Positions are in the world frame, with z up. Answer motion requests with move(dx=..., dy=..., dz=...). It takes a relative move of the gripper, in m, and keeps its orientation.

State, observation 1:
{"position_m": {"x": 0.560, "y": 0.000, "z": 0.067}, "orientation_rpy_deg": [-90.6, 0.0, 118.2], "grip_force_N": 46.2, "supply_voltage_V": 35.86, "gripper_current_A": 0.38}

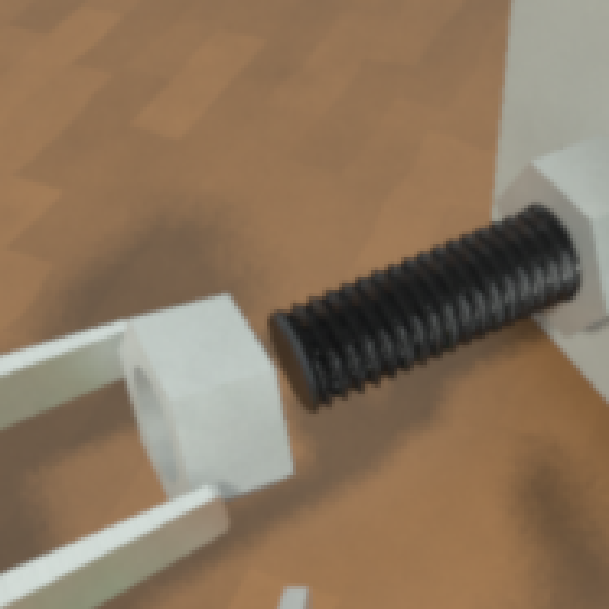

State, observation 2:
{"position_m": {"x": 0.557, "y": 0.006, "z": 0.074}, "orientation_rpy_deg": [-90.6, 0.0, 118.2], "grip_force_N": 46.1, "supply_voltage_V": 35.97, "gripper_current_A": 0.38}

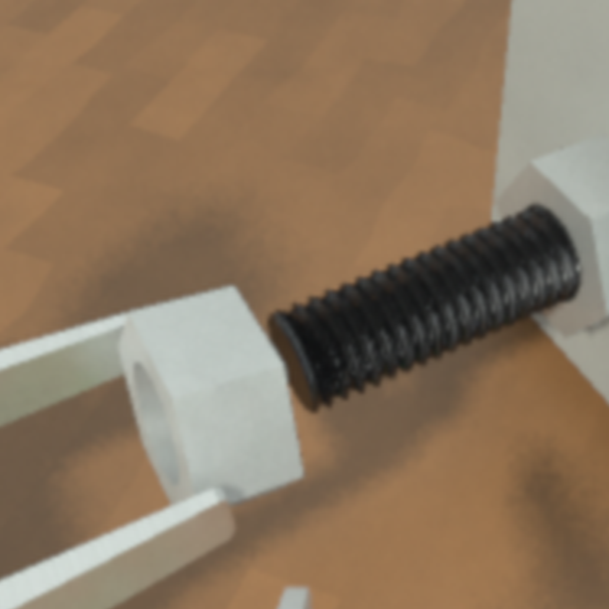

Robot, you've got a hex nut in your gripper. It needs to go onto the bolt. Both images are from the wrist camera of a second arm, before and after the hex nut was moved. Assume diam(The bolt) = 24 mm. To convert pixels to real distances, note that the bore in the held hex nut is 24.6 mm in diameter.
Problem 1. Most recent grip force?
46.1 N
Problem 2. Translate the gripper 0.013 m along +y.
move(dx=0.000, dy=0.013, dz=0.000)
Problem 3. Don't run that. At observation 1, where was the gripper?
{"x": 0.560, "y": 0.000, "z": 0.067}
